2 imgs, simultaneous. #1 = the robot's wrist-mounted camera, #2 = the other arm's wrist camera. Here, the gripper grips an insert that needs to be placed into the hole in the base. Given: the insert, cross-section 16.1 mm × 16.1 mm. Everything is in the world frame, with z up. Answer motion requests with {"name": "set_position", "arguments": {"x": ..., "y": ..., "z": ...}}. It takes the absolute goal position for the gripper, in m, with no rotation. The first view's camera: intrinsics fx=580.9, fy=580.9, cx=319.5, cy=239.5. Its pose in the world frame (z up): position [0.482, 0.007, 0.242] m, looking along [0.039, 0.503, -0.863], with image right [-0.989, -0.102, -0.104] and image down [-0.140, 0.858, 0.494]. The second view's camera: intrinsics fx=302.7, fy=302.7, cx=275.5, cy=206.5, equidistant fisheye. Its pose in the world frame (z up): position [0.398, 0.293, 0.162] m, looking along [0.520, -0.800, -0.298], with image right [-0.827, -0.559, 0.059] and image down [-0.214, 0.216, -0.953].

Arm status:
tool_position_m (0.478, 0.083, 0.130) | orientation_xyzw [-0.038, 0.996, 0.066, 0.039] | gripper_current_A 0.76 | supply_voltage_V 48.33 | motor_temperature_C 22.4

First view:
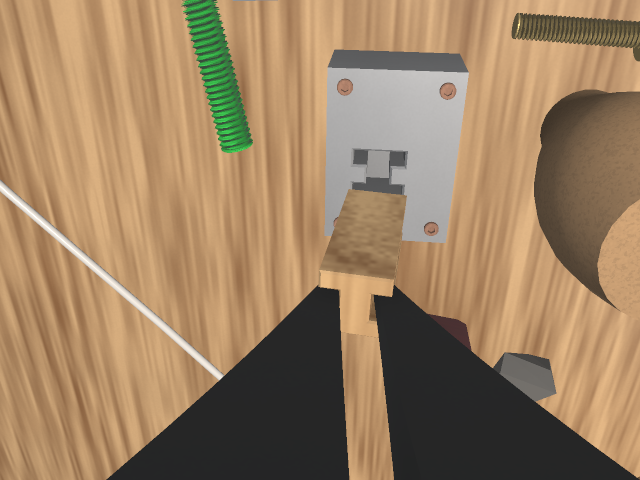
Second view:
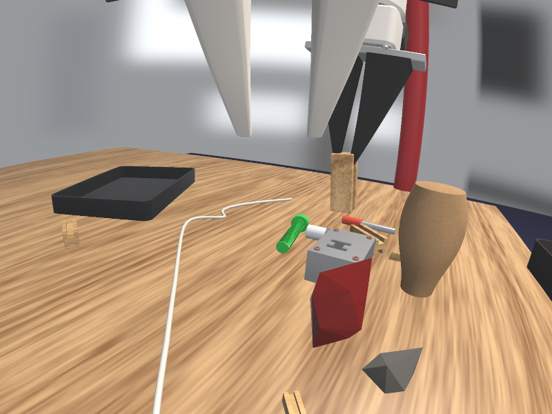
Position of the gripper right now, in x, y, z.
(0.478, 0.083, 0.130)

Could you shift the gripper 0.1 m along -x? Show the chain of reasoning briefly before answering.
Now at (0.478, 0.083, 0.130)
Move by (-0.100, 0.000, 0.000)
x: 0.478 - 0.100 = 0.378
y: 0.083 + 0.000 = 0.083
z: 0.130 + 0.000 = 0.130
Final answer: {"name": "set_position", "arguments": {"x": 0.378, "y": 0.083, "z": 0.130}}
